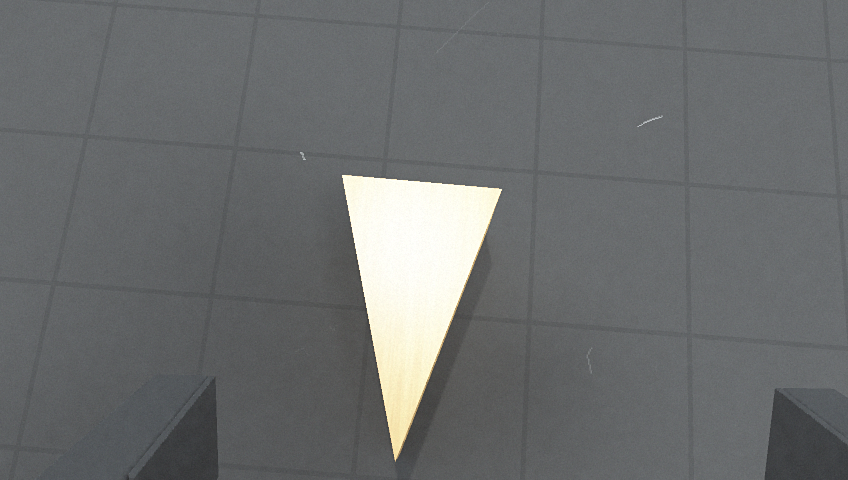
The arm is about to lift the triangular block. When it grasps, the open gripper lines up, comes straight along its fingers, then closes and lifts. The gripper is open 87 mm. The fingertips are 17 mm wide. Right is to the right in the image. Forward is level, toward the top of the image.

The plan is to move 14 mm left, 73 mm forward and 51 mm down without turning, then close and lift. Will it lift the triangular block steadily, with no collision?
No.

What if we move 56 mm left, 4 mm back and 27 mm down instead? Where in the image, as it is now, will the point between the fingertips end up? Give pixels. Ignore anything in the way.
(186, 454)

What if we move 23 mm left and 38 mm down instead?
(366, 431)

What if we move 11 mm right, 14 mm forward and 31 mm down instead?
(527, 359)

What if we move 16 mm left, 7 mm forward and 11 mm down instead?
(397, 387)
